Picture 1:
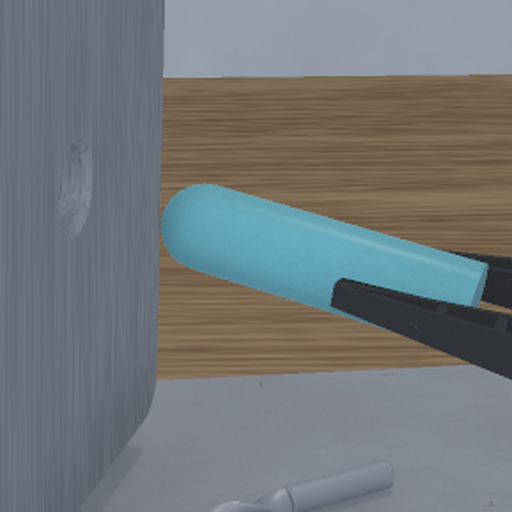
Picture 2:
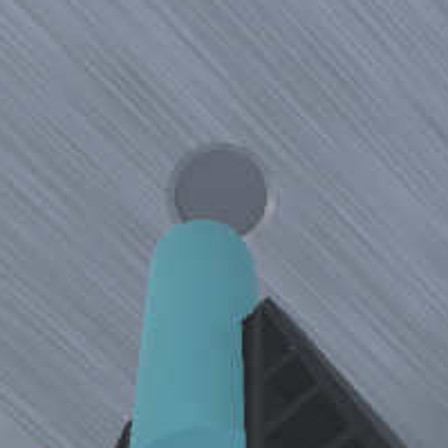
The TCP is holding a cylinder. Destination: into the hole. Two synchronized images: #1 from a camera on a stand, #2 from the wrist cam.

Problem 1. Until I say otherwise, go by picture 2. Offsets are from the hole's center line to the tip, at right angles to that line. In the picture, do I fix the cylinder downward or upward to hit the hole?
Fix it upward in the picture.
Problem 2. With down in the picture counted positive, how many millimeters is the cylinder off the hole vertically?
5.2 mm
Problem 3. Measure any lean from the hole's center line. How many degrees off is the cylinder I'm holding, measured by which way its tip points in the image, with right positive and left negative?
-4°
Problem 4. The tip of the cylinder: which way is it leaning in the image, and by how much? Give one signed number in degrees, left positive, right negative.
4°
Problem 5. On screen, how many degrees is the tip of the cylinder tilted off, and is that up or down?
9°, up
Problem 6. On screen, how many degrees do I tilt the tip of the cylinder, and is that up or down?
9°, down
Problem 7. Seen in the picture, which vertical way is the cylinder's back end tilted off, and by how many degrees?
Down, 9°
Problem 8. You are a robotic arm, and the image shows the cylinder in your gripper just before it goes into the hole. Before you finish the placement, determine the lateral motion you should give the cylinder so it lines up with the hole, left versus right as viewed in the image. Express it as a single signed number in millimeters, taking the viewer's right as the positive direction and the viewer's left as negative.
+2.2 mm
